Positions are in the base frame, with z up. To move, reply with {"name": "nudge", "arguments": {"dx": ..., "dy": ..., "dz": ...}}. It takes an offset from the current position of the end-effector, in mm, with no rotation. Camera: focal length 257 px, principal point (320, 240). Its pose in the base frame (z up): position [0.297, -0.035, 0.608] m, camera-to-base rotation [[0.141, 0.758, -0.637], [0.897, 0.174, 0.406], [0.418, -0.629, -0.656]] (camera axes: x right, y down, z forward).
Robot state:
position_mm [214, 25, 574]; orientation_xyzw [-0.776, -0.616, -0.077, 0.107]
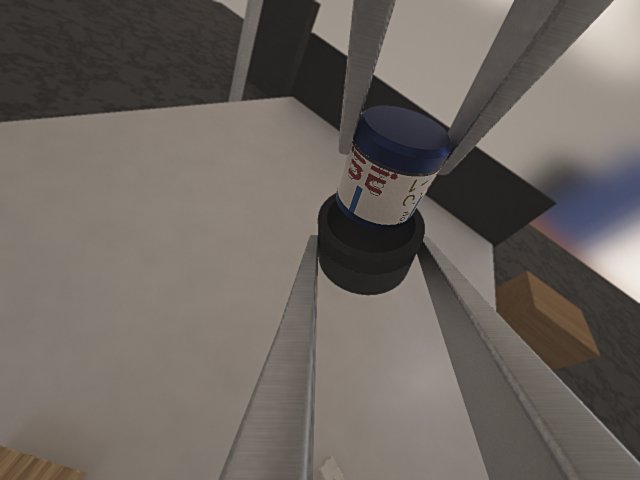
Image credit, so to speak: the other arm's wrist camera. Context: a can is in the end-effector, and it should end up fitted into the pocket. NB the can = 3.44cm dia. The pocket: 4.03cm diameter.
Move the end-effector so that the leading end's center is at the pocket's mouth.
{"name": "nudge", "arguments": {"dx": 4, "dy": 1, "dz": -4}}
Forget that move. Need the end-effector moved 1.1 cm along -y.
{"name": "nudge", "arguments": {"dx": 0, "dy": -11, "dz": 0}}
